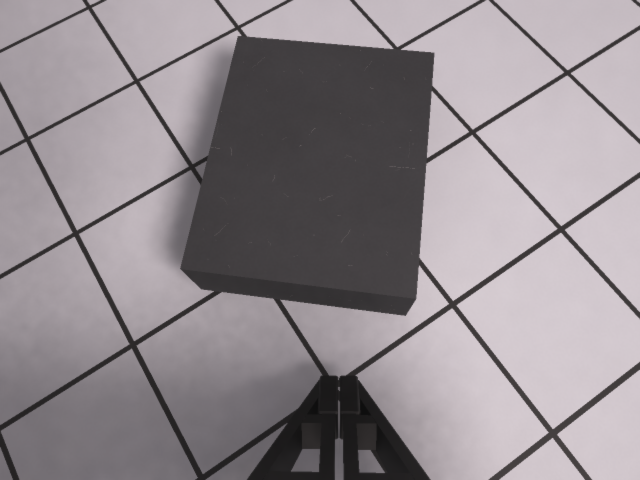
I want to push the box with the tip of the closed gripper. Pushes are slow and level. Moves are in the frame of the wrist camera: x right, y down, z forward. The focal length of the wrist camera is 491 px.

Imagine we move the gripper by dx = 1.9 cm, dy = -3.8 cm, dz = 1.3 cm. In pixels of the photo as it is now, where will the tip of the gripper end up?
(399, 251)

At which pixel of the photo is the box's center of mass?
(318, 170)

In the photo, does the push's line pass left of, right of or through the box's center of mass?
Right of it

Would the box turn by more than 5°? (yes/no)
yes

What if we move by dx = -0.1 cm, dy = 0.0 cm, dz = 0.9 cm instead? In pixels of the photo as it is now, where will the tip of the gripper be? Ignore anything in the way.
(332, 378)

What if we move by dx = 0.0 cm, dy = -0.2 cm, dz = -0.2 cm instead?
(339, 380)
